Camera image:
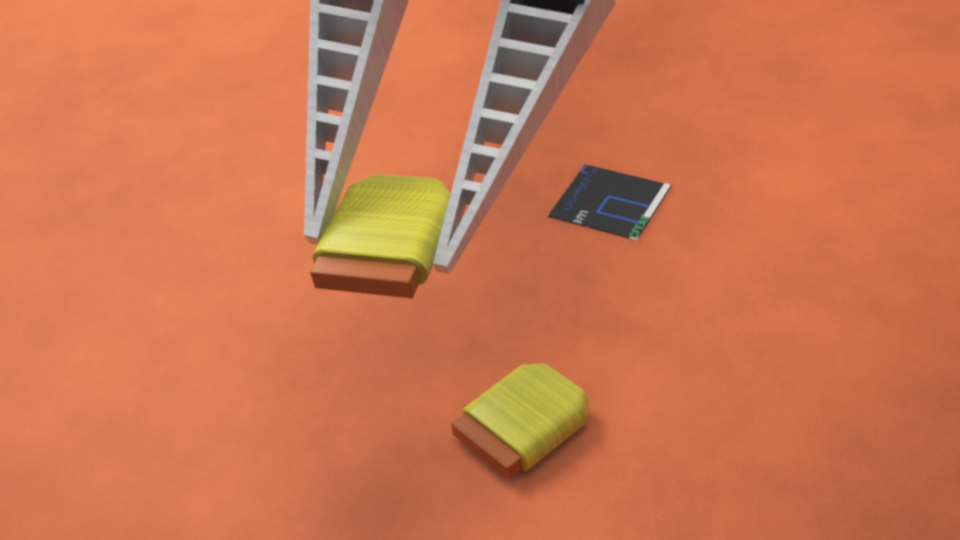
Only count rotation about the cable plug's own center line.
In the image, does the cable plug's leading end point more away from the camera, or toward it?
toward
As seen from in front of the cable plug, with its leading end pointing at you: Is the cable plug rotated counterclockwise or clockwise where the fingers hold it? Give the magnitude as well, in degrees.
counterclockwise, 10°
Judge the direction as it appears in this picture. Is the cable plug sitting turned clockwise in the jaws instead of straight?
no
